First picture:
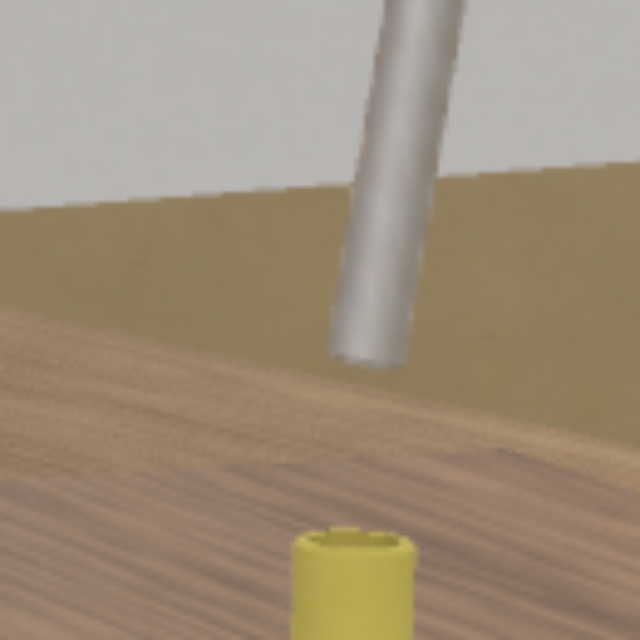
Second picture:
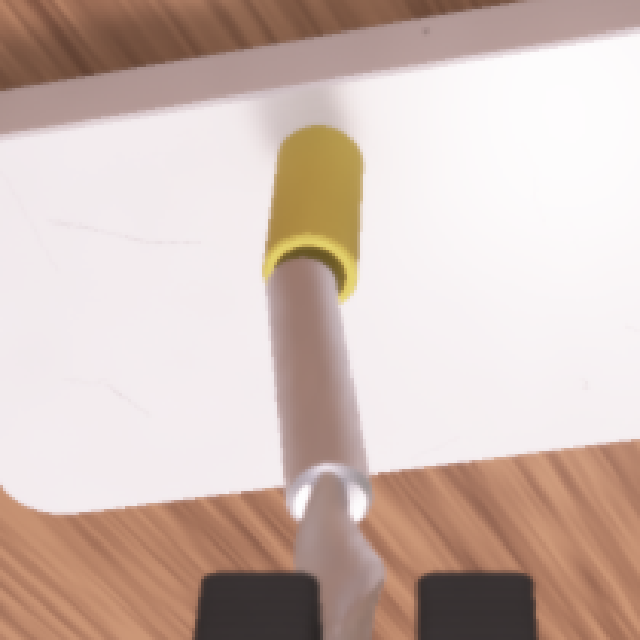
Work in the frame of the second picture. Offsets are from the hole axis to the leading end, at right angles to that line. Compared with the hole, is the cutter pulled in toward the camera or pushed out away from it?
Pulled in
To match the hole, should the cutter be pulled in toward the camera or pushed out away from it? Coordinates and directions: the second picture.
Pushed out
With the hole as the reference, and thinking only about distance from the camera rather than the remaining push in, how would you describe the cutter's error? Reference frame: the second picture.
Closer to the camera than the target
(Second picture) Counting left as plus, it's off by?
1 mm
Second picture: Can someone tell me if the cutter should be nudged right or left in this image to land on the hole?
It should be nudged right.
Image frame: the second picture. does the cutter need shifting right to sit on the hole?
yes
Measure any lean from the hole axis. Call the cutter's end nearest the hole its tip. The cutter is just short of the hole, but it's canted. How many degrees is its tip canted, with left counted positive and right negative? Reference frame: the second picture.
+7°
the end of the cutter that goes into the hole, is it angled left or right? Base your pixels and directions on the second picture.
left
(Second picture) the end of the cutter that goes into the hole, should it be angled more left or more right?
right
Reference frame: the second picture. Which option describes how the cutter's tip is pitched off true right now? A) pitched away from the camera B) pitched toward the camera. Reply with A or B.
A
